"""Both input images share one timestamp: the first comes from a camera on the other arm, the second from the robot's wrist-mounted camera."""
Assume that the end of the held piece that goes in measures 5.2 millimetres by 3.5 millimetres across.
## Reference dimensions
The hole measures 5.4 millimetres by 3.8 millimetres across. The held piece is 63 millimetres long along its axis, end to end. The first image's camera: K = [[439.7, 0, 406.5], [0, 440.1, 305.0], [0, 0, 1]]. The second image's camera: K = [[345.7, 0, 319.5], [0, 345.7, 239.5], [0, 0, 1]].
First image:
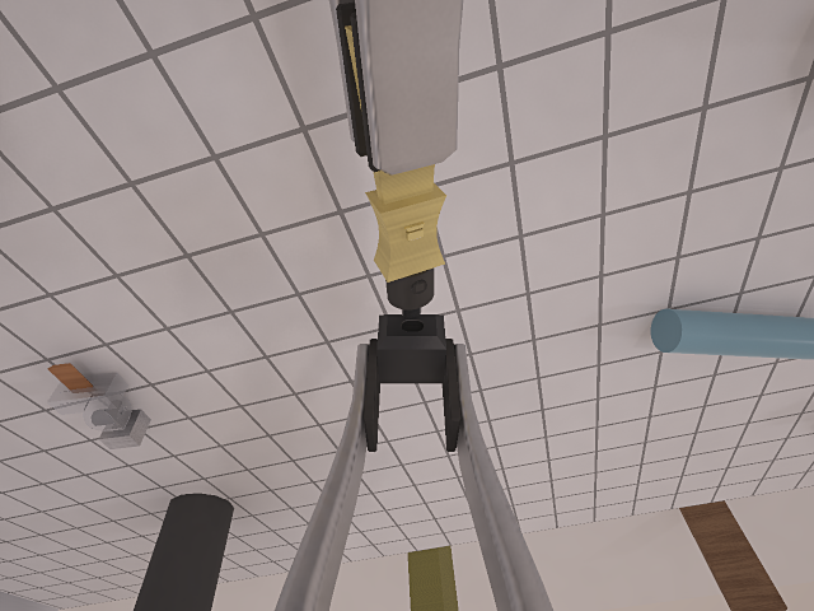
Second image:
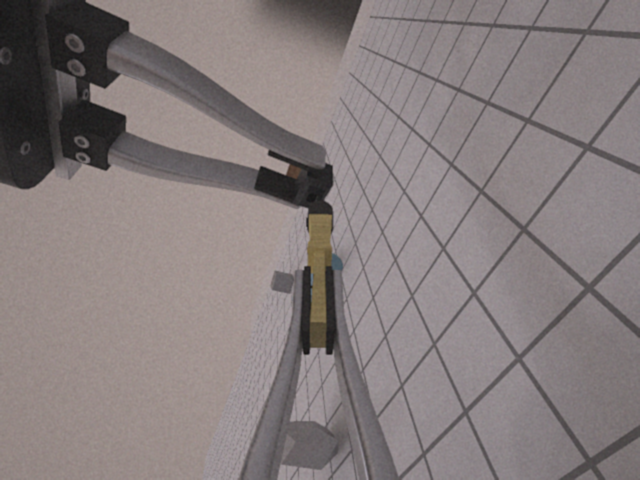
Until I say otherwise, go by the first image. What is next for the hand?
Swing the held piece's back end 3° right, pivoting on its tip. Twist it 23° clockwise, as seen from its back end. Shift the held piece 4 mm towards the camera. Then guide it straight in.
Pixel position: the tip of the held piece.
(411, 312)
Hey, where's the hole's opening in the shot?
(412, 325)
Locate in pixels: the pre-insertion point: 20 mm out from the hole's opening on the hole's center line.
(413, 260)
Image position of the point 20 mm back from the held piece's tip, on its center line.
(408, 249)
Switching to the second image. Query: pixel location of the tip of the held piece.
(320, 201)
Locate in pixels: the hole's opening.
(311, 198)
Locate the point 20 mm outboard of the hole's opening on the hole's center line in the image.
(310, 232)
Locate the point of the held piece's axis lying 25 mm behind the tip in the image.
(319, 243)
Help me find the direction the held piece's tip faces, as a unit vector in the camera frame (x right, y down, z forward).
[0.01, -0.71, 0.70]
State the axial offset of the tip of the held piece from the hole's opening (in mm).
0
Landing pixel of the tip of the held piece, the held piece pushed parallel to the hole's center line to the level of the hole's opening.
(320, 201)
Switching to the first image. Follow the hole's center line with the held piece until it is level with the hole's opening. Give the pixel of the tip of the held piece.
(411, 313)
